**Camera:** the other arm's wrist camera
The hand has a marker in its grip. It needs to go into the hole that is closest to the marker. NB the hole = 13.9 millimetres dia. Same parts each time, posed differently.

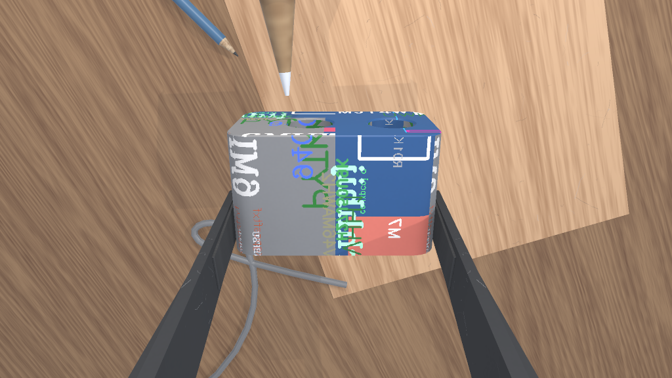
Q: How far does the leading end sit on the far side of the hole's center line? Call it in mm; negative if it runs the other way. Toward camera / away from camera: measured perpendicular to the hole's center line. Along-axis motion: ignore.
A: -1
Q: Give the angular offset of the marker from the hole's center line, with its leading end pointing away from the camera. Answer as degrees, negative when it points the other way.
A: 1
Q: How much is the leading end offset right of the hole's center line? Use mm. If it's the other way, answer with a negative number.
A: -6
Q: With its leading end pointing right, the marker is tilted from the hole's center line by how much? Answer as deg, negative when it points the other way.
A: 4
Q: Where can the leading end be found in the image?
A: (287, 95)
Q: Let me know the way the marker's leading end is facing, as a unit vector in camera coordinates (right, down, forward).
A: [0.06, 0.93, 0.37]

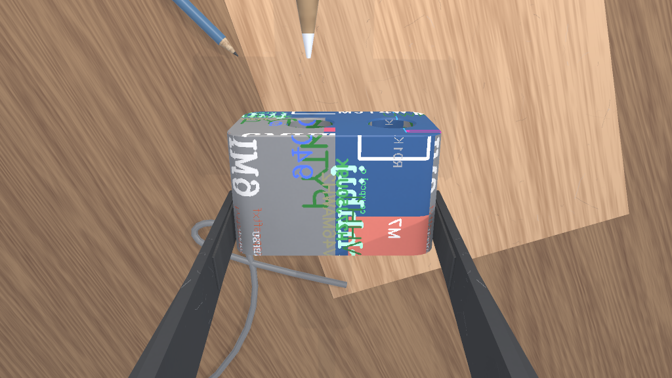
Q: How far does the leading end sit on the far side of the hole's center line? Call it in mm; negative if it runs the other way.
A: 0
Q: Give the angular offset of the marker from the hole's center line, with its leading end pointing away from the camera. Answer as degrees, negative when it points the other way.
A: 0
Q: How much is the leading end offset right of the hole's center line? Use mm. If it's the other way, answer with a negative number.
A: 0
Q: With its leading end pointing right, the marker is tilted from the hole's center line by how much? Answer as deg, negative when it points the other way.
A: 0
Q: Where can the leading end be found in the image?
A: (308, 58)
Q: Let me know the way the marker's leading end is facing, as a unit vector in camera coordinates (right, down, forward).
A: [0.00, 0.94, 0.35]

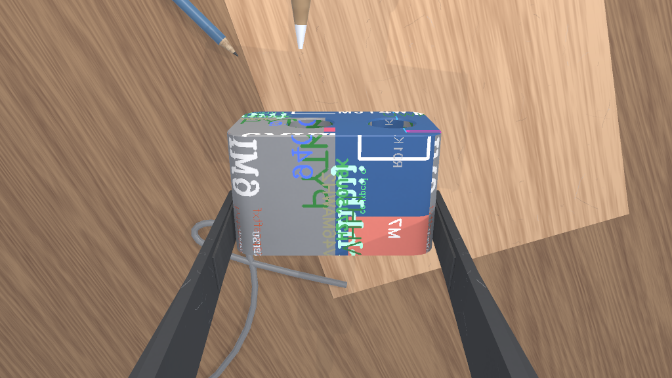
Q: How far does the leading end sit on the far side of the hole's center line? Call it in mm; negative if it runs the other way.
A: 5
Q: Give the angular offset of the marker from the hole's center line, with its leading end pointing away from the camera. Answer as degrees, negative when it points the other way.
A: 2
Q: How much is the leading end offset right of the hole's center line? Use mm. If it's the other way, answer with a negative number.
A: -2
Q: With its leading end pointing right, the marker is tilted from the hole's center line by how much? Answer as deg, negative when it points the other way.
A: -2
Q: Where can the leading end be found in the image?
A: (300, 48)
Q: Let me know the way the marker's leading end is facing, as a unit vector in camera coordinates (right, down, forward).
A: [-0.04, 0.93, 0.37]

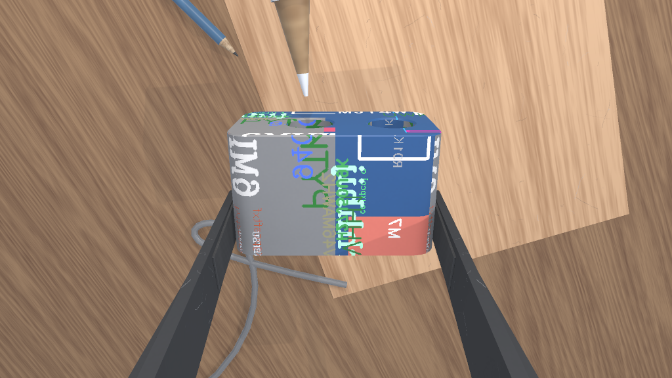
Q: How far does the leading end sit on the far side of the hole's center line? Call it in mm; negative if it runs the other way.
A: 2
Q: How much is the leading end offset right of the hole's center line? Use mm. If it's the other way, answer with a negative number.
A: -1
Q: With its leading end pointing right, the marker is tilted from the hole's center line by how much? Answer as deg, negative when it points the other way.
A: 7
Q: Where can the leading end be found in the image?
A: (306, 96)
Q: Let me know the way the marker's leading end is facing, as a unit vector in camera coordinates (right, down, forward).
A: [0.12, 0.93, 0.35]

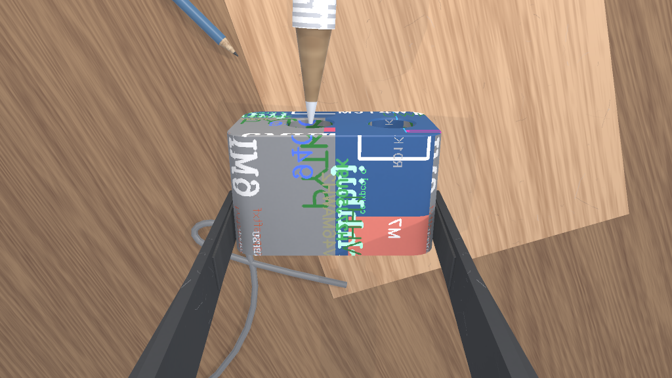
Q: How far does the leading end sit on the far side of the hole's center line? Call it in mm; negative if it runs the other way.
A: -2
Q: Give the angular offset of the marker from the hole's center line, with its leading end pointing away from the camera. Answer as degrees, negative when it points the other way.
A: 2
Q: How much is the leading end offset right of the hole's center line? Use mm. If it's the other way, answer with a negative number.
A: 0
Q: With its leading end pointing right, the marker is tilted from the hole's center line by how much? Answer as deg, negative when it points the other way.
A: -3
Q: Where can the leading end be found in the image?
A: (310, 123)
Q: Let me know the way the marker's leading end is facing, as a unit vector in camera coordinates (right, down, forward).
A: [-0.05, 0.92, 0.38]

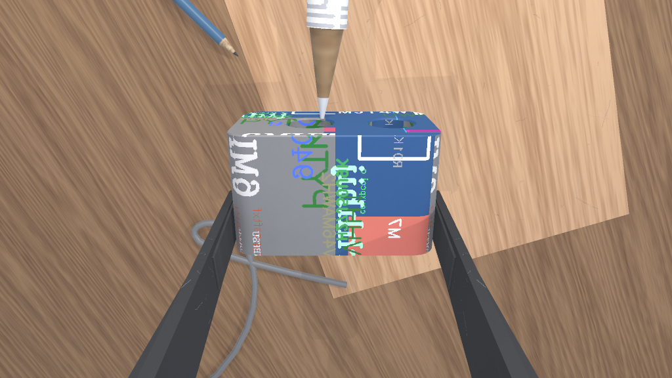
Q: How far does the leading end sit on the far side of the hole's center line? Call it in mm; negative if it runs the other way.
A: 5
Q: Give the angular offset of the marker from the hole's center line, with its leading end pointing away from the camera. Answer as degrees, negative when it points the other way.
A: 3
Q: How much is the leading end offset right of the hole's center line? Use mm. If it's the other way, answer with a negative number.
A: 4
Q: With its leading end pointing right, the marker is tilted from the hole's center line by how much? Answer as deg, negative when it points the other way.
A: -3
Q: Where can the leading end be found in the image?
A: (322, 118)
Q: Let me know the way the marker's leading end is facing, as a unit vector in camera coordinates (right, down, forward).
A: [-0.06, 0.92, 0.39]

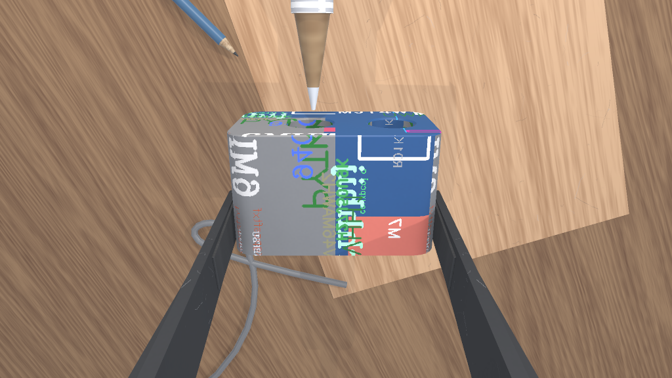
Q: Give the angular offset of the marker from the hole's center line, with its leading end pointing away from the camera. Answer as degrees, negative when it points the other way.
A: 0
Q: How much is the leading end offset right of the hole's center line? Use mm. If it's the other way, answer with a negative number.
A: 1
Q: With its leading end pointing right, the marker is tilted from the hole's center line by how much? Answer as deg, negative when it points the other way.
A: 0
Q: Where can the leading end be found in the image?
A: (313, 109)
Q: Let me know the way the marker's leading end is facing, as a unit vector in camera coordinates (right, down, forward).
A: [0.00, 0.94, 0.35]

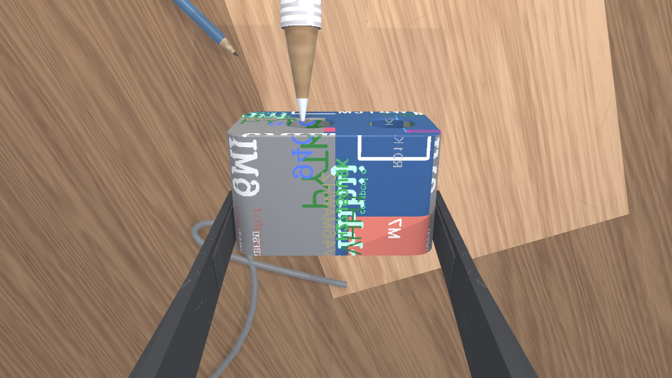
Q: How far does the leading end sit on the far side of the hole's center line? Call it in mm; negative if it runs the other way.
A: 2
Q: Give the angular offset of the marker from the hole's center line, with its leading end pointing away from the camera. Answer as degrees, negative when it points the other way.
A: -8
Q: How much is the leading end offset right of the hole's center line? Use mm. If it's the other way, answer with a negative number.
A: -2
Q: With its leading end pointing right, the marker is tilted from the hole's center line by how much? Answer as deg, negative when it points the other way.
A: -1
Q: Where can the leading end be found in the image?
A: (302, 120)
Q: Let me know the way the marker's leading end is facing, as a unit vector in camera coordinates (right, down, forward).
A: [0.00, 0.98, 0.21]
